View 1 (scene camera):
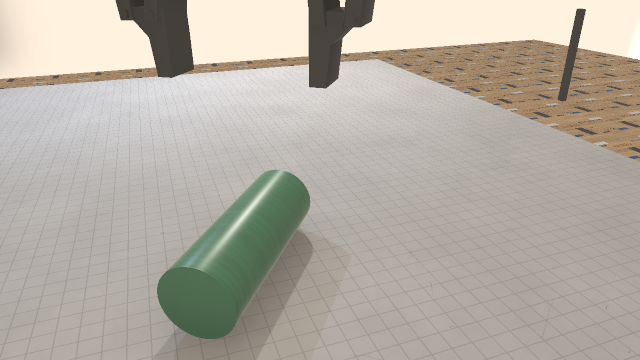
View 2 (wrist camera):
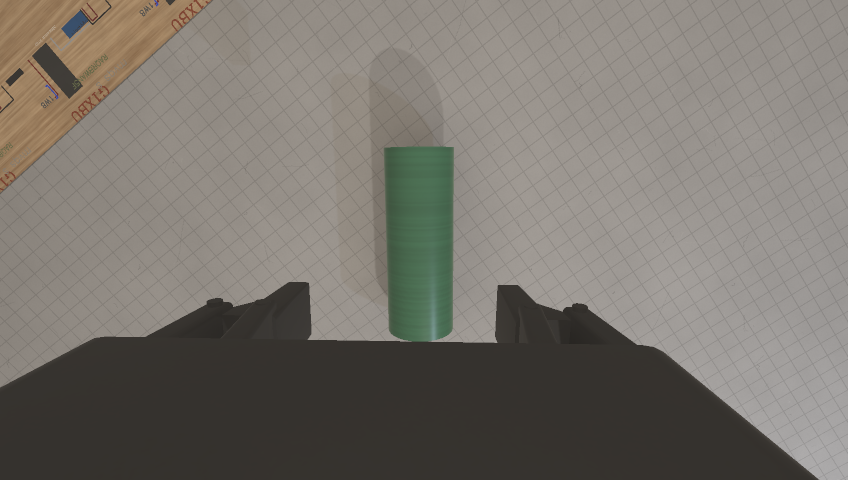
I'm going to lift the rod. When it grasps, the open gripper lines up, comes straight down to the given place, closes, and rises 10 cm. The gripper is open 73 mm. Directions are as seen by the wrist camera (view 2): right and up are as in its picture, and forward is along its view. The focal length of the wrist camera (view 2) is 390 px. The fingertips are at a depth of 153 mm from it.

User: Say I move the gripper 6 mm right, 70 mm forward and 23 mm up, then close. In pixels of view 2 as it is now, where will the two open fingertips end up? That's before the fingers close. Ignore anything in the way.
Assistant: (356, 246) and (483, 248)

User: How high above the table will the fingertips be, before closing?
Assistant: 41 mm

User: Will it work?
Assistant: No

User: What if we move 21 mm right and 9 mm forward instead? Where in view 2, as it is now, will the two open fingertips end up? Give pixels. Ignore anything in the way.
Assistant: (367, 304) and (543, 307)

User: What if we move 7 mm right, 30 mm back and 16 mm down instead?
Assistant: (304, 376) and (535, 380)

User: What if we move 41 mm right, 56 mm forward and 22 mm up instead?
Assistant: (417, 249) and (553, 251)

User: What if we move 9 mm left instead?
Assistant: (286, 308) and (472, 311)
